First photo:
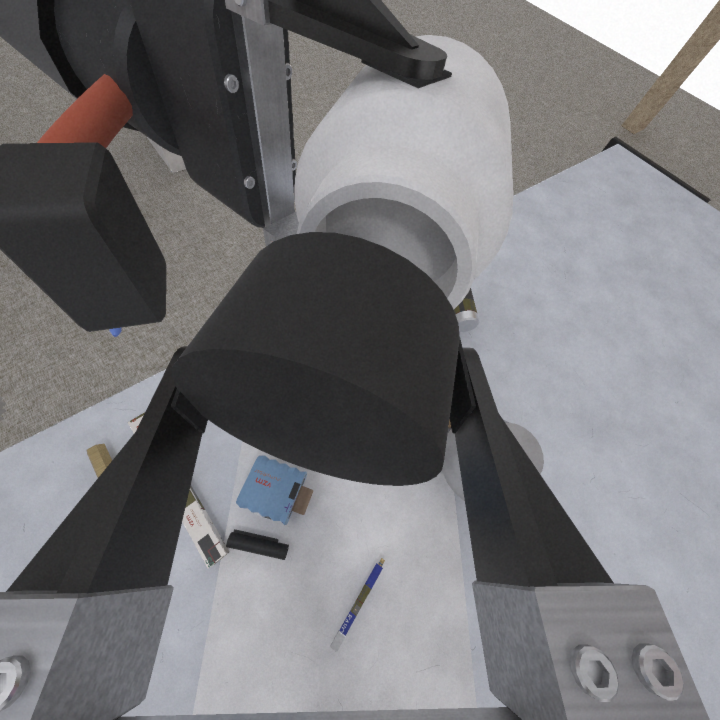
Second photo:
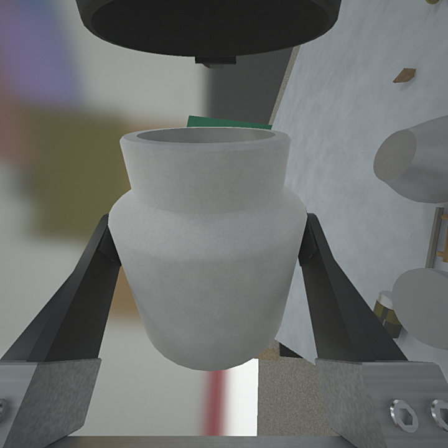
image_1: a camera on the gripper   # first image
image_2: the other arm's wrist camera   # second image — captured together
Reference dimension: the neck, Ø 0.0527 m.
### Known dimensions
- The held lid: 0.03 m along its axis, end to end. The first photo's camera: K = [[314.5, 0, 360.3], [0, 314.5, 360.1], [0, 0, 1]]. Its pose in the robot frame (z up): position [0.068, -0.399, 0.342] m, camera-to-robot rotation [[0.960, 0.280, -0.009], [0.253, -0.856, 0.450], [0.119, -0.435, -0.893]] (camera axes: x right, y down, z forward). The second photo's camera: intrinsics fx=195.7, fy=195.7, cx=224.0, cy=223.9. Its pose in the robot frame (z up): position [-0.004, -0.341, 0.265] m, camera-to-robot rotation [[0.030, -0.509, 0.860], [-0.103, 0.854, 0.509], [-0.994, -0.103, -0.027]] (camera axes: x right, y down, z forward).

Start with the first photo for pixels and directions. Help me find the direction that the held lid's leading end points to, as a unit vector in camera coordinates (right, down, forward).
[0.27, -0.79, 0.55]
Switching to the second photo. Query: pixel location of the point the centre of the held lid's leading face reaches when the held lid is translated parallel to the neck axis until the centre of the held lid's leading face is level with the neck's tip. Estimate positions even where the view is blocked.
(214, 134)
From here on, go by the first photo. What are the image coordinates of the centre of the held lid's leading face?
(347, 330)
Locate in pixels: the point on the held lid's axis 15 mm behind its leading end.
(329, 377)
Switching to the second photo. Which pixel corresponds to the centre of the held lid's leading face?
(212, 37)
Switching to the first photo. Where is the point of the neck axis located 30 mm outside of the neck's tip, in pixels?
(355, 352)
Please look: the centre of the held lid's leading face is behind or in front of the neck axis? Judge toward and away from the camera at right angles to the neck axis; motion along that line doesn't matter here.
behind
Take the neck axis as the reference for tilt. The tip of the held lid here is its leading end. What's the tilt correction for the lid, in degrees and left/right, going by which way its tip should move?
2° left
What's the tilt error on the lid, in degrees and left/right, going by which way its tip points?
2° right
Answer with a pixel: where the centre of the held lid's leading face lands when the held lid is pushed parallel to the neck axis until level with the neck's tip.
(367, 274)
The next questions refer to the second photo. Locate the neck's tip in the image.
(207, 133)
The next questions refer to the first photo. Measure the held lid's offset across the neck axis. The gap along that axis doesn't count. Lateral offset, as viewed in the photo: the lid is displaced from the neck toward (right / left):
Left
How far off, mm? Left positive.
3.5 mm
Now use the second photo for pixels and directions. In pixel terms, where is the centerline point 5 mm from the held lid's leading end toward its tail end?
(211, 8)
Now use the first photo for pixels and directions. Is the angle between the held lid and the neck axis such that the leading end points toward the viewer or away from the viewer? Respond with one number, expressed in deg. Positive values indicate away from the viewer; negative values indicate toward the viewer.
1
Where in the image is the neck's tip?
(380, 271)
